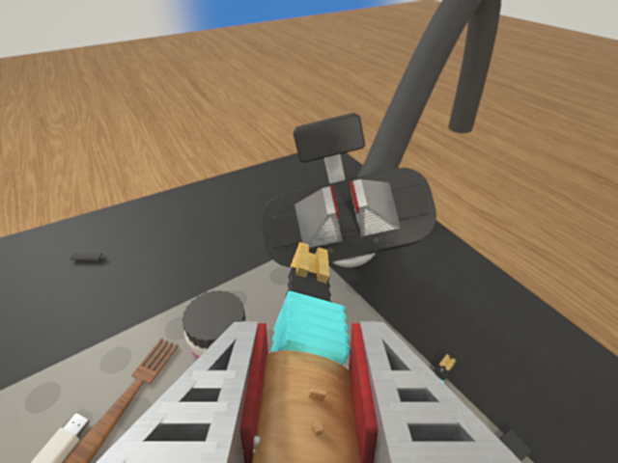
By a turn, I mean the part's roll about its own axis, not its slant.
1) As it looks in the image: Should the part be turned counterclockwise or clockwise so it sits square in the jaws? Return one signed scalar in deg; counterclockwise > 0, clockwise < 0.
+19.1

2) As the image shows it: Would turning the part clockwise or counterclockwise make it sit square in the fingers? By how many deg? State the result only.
counterclockwise, 19.1°

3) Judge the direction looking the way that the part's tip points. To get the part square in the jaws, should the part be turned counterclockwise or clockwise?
counterclockwise
